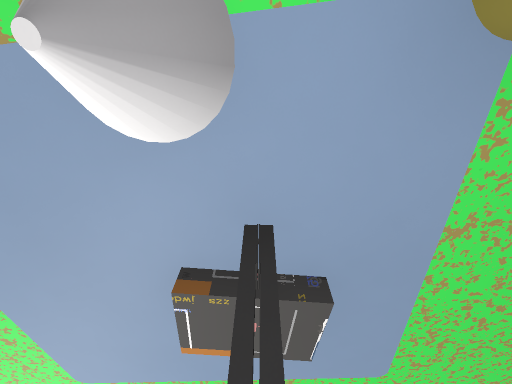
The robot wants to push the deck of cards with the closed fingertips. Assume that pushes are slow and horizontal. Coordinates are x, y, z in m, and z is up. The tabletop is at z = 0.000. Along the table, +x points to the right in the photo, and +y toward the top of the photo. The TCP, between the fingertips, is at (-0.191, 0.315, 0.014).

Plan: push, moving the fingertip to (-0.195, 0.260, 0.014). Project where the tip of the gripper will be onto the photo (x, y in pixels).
(252, 305)

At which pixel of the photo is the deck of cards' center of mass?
(250, 317)

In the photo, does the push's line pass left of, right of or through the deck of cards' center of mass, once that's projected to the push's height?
Through it

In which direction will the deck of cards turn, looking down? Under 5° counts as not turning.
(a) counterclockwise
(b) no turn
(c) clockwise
b
